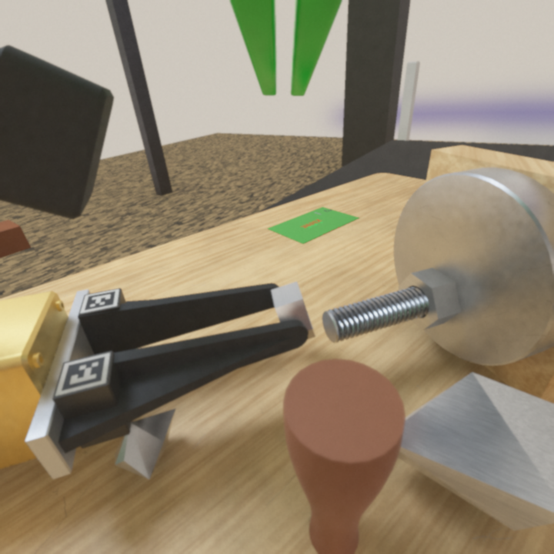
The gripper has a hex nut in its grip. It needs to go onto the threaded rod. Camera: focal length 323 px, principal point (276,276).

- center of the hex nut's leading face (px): (306,309)
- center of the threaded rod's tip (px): (328,327)
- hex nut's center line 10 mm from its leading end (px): (287,315)
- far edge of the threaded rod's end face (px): (323,327)
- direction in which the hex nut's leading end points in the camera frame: [0.95, -0.32, -0.05]
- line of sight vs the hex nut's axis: 89.9°
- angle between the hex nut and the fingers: 19.5°
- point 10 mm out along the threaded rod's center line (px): (309,332)
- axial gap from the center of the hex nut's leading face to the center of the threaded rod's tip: 5 mm
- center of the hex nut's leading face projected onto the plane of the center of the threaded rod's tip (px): (314,306)
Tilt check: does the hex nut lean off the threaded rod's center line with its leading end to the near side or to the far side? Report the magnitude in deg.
near side, 18.0°
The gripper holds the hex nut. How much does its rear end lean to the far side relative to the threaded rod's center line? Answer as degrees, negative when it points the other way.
18.0
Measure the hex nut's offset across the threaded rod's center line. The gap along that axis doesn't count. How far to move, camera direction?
11 mm toward the camera.
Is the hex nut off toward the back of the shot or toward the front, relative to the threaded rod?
Toward the back
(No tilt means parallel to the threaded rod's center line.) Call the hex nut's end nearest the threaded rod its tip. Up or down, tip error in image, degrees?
Up 2.9°
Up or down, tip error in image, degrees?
Up 2.9°
